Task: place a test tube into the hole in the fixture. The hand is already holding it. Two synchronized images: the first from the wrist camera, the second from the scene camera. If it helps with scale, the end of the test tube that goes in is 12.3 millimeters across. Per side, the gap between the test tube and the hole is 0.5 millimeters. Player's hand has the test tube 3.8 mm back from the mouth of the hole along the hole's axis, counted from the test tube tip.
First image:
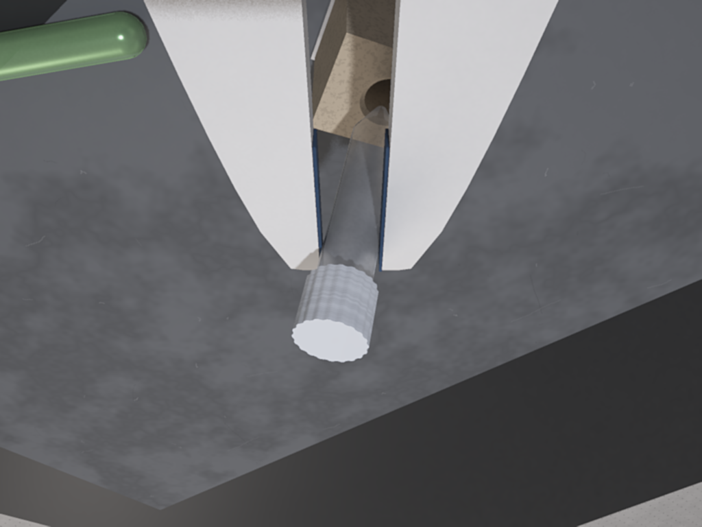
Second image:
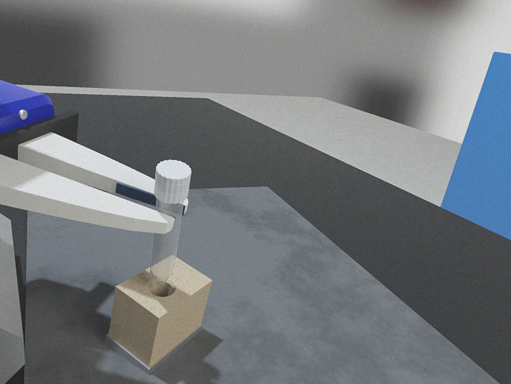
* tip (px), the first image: [381, 110]
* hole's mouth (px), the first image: [388, 102]
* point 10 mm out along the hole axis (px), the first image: [390, 126]
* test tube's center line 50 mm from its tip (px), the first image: [350, 250]
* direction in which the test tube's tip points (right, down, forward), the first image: [0.17, -0.77, 0.62]
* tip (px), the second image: [160, 283]
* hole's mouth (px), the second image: [161, 286]
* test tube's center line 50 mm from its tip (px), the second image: [168, 211]
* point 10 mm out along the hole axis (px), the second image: [164, 272]
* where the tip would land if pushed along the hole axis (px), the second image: [159, 289]
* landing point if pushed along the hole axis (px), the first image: [380, 102]
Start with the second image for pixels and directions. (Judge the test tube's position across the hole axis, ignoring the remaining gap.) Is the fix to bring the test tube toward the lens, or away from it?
Away from the lens, 2.1 mm.
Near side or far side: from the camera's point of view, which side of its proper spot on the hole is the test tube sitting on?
Near side
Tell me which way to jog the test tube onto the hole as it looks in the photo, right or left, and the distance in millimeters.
Right, 0.8 millimeters
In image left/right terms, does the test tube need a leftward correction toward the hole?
No
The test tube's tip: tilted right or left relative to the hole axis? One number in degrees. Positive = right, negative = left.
3
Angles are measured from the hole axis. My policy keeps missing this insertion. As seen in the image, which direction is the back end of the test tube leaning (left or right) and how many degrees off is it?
Left, 3 degrees
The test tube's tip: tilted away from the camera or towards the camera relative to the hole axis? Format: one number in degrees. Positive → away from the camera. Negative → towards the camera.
9
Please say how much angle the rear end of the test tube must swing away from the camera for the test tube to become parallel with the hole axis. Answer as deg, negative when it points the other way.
9
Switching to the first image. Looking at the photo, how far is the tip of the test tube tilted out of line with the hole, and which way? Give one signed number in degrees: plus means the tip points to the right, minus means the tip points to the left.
9°
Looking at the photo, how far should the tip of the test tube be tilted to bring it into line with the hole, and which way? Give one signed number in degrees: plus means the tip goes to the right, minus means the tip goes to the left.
-9°
